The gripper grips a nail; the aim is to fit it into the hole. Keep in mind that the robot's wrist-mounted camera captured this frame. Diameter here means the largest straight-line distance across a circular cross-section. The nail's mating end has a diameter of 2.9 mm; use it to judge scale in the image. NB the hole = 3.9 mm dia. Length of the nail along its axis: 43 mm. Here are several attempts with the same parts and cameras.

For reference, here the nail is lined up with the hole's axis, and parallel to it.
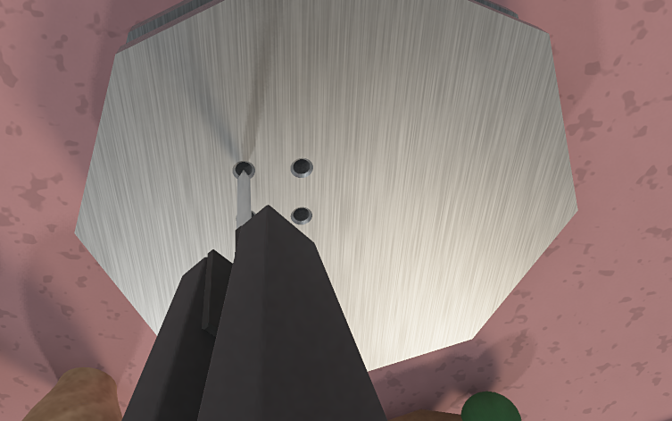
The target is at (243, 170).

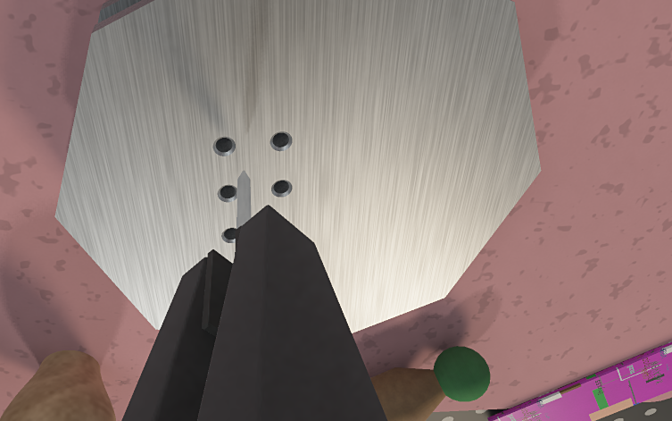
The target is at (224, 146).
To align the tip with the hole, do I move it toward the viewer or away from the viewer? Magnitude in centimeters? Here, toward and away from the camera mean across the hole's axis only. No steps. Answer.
0.42 cm toward
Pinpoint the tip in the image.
(243, 171)
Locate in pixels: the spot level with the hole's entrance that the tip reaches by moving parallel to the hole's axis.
(241, 159)
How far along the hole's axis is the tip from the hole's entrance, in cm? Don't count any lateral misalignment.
0.48 cm

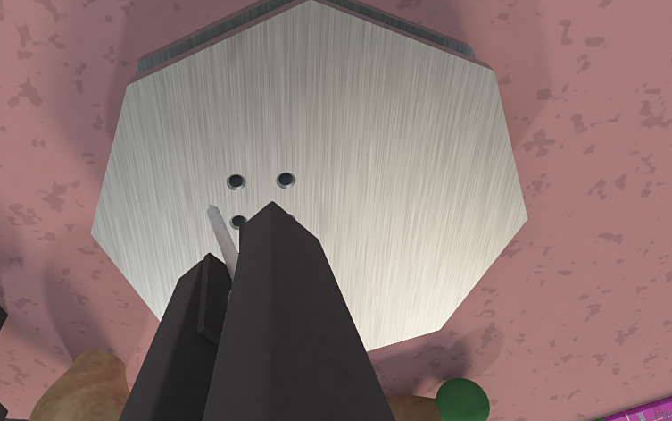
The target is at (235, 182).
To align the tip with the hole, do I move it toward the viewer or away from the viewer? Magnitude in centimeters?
0.41 cm away
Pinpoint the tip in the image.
(210, 205)
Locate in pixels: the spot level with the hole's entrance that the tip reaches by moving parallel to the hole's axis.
(214, 166)
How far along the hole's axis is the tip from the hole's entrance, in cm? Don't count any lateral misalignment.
1.77 cm

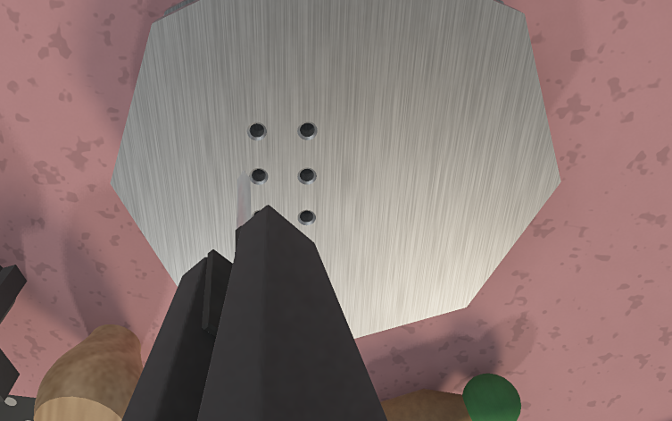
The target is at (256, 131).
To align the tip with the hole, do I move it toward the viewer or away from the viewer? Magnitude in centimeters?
0.06 cm toward
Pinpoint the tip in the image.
(243, 171)
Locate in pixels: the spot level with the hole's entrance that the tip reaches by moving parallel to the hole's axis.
(251, 132)
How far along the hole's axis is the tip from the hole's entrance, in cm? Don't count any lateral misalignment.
2.24 cm

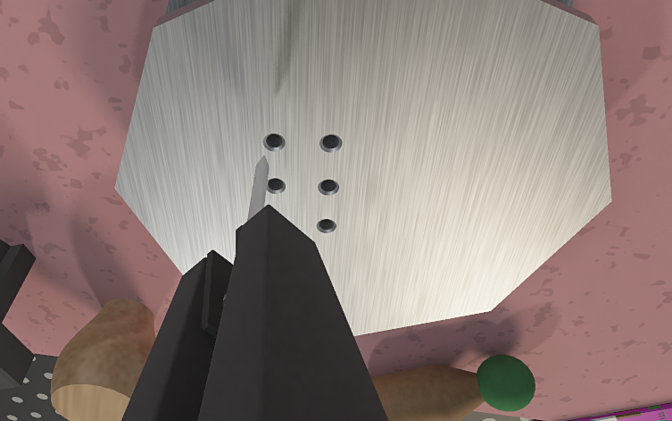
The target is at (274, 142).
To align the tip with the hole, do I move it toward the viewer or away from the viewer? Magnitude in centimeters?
0.13 cm away
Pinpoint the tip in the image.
(264, 155)
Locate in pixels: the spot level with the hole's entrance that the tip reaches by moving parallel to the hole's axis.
(266, 136)
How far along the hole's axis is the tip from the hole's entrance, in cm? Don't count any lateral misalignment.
0.74 cm

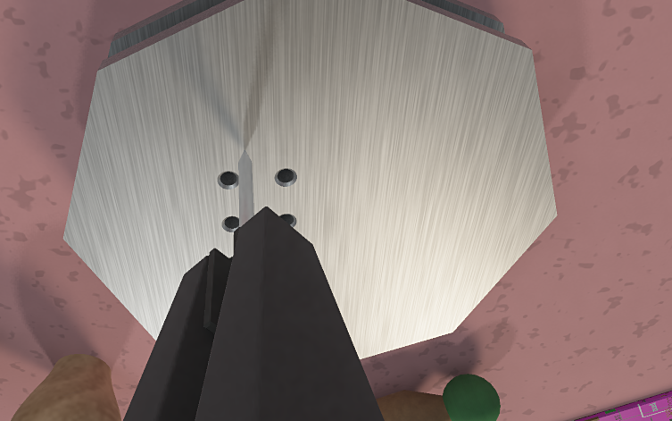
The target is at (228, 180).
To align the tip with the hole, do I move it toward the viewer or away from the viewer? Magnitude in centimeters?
0.80 cm away
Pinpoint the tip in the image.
(244, 150)
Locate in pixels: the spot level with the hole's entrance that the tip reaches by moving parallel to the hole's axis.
(244, 150)
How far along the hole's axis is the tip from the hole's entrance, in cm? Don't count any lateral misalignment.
0.02 cm

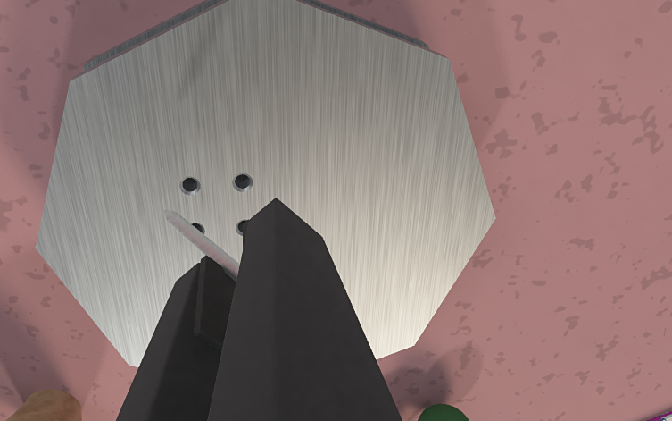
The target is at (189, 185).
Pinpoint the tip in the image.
(164, 210)
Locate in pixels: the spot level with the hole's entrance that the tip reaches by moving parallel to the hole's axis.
(169, 183)
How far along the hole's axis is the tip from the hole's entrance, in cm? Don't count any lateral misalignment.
1.40 cm

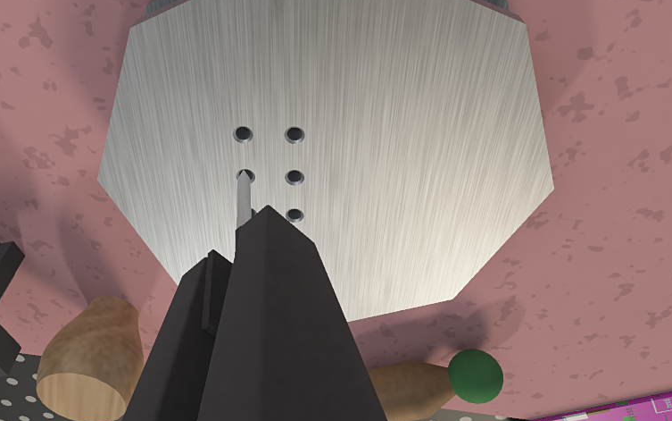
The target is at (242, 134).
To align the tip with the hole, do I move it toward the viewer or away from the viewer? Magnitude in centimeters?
0.21 cm away
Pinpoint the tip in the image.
(243, 171)
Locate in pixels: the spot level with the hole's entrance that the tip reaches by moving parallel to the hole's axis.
(251, 129)
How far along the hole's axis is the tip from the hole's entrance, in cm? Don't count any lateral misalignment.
1.83 cm
